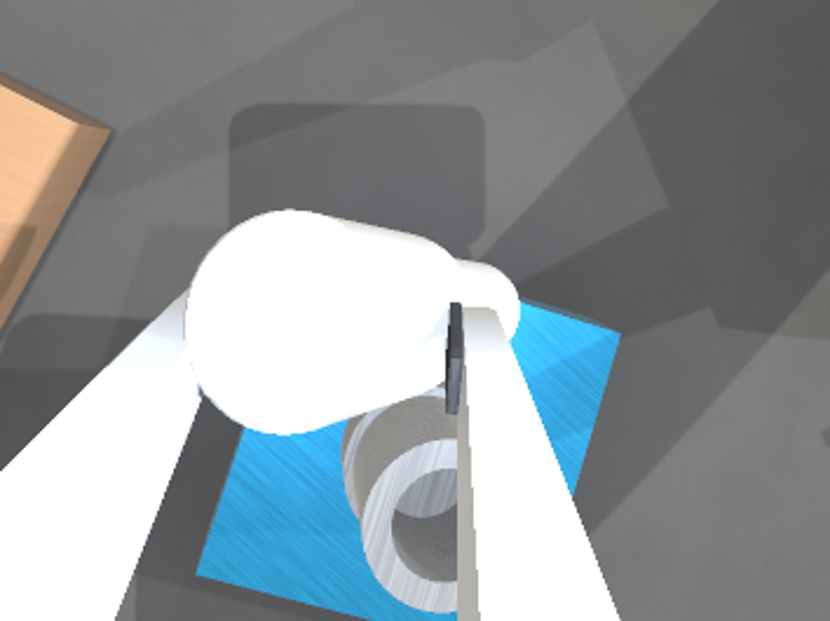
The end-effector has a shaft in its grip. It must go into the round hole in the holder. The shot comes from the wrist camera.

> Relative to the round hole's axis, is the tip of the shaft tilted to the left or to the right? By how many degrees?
21 degrees right
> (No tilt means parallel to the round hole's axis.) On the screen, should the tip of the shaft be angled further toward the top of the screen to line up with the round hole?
Yes
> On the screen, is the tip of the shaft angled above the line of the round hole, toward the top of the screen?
No
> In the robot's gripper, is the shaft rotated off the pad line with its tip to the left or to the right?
right
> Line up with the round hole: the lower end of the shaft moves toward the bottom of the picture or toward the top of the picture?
down
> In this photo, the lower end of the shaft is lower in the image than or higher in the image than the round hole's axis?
higher
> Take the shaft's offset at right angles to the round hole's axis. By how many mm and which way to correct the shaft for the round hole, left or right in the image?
5 mm left
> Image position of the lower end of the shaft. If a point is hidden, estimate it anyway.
[475, 309]
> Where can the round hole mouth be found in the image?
[447, 525]
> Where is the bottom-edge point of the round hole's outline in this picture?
[447, 582]
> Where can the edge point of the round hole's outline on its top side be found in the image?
[447, 468]
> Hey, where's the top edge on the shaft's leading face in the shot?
[476, 272]
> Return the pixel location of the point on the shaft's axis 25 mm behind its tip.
[442, 311]
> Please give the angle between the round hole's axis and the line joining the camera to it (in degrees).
20
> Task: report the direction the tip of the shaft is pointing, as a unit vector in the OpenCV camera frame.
[0.20, 0.18, 0.96]
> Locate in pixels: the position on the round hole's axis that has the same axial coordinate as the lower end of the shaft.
[450, 532]
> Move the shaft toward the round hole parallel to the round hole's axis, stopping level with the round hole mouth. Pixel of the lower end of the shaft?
[471, 307]
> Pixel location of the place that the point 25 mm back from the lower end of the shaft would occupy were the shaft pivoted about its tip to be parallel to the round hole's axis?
[500, 330]
